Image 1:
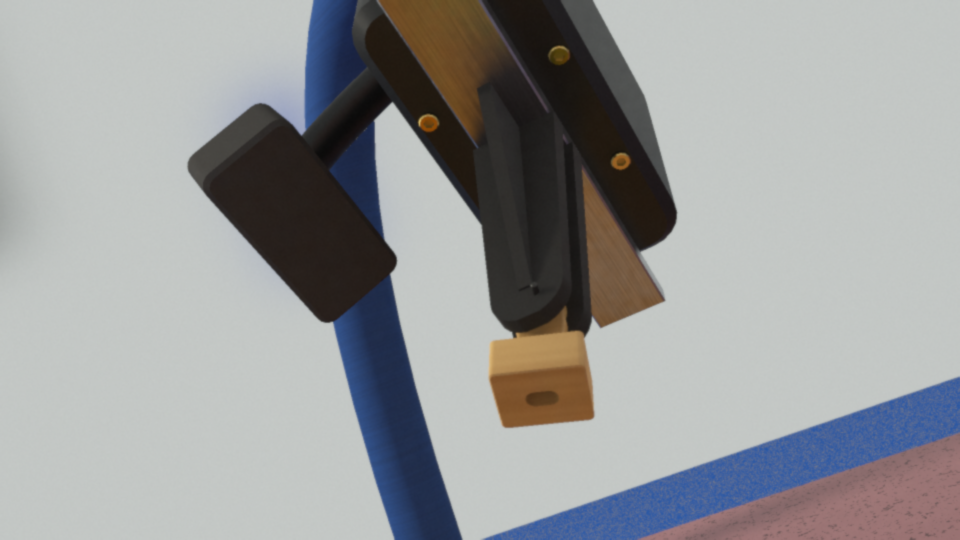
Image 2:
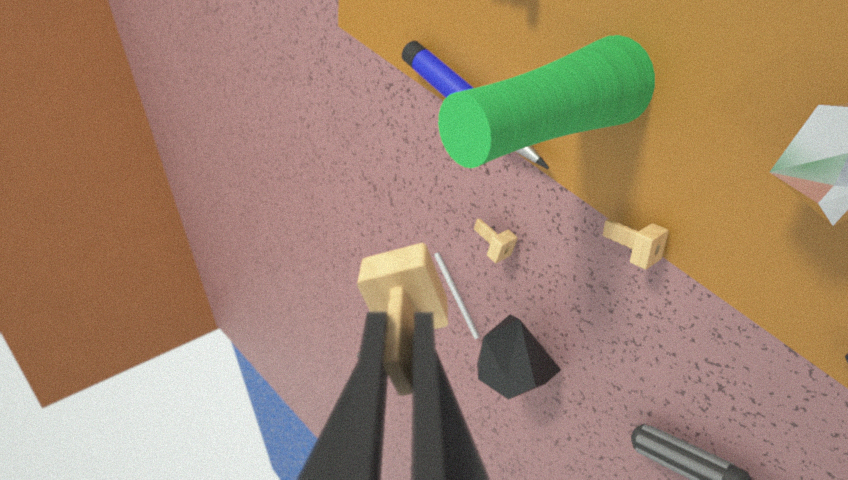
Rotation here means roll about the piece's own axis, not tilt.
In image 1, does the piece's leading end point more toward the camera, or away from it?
Toward

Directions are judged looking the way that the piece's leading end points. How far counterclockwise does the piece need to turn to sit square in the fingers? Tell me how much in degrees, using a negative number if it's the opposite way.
-19
